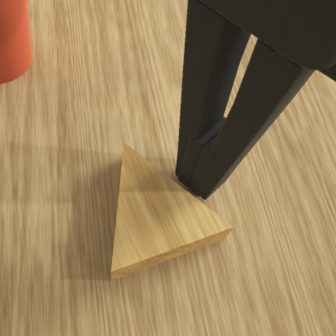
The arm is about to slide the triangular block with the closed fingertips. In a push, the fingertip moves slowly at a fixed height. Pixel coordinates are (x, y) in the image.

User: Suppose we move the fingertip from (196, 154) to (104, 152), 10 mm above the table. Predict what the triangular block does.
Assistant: It slides, and turns counterclockwise by about 25° (seen from above).
